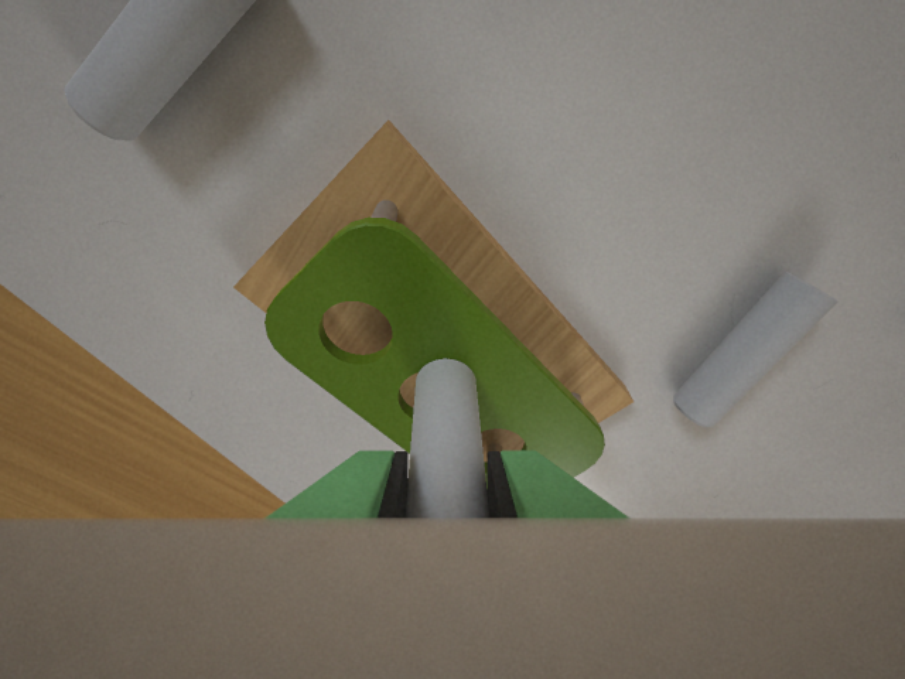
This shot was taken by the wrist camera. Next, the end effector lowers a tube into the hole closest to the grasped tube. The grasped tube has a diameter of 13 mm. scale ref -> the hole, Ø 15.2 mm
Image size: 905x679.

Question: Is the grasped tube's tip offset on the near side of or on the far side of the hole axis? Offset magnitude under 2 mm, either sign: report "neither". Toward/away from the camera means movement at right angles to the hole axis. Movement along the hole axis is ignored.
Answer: near side
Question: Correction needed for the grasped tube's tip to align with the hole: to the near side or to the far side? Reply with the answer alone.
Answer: far side
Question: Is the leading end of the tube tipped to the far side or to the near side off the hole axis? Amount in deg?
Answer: 0.9° to the near side
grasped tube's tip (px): (445, 380)
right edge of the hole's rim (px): (465, 398)
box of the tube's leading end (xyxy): [419, 358, 472, 401]
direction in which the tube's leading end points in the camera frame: [-0.01, -0.54, 0.84]
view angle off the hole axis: 38.5°
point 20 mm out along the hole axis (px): (428, 465)
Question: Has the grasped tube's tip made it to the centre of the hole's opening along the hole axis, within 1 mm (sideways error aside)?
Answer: yes
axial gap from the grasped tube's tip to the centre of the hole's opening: 0.3 mm
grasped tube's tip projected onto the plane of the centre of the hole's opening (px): (445, 380)
